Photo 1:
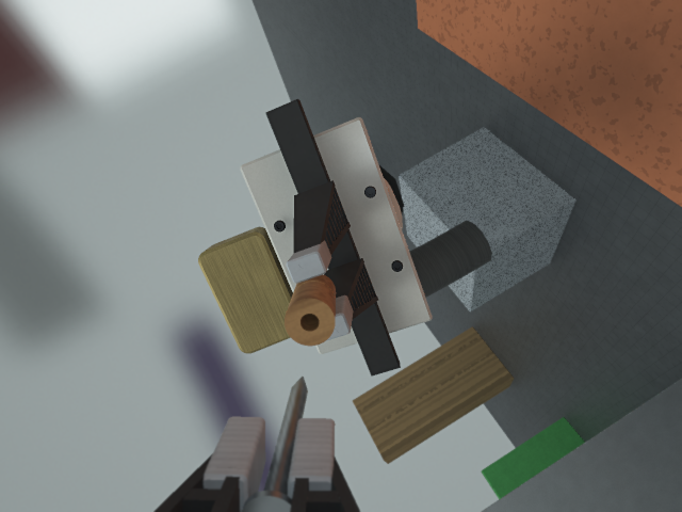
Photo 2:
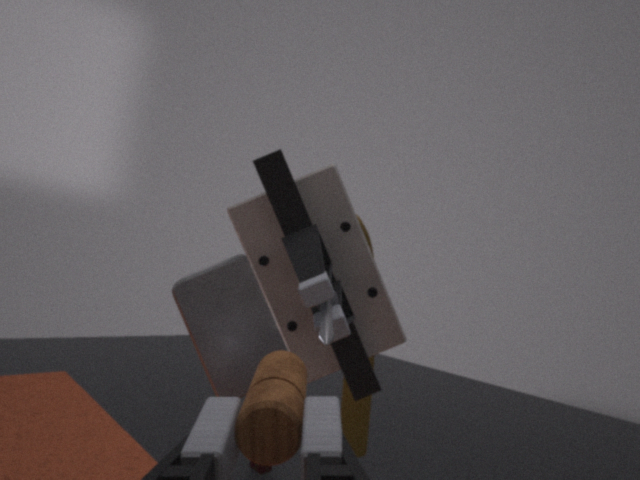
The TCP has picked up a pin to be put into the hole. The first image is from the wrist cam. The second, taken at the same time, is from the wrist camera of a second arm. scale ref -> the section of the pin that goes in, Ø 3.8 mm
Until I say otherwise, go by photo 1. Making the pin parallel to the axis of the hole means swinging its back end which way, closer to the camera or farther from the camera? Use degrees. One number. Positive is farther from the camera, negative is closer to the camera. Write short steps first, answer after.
Tip at (302, 377)
30 mm back along its center line: (279, 476)
If it were straight, that would be at (286, 470)
The difference has a component of 6.3 px farther from the camera
At about 5.21 px/mm, that's 6.3 / 5.21 = 1.2 mm
Its back end leans asin(1.2 / 30) = 2° that way, so its tip points closer to the camera
So: -2
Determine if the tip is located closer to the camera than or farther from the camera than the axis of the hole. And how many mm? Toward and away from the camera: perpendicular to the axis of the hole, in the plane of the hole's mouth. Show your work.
Photo 1: tip at (302, 377), hole at (309, 322)
Photo 2: tip at (326, 344), hole at (281, 375)
Let g be the gap along the axis, d the offset away from photo 1's camera, and s the offset to the right in photo 1
s ≈ 0.6 mm
In photo 1 it looks 12.9 mm out along the axis: 0.38 g + 0.92 d - 0.01 s = 12.9
In photo 2 it looks 9.1 mm across the axis (right is positive): 0.72 d + 0.7 s = 9.1
Solving: g = 4.8 mm, d = 12.1 mm
So: Farther, 12.1 mm
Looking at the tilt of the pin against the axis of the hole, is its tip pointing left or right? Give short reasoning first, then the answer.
Tip at (302, 377)
30 mm back along its center line: (279, 476)
If it were straight, that would be at (286, 470)
The difference has a component of 6.0 px left
At about 6.08 px/mm, that's 6.0 / 6.08 = 1.0 mm
Its back end leans asin(1.0 / 30) = 2° that way, so its tip points right
So: Right
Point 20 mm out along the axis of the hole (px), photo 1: (302, 362)
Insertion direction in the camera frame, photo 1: [0.00, -0.22, 0.98]
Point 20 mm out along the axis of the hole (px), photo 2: (288, 344)
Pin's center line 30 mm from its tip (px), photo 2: (326, 307)
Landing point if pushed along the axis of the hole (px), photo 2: (326, 351)
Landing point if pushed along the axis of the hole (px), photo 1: (304, 368)
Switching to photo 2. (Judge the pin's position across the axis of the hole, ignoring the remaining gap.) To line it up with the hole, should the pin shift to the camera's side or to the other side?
the other side
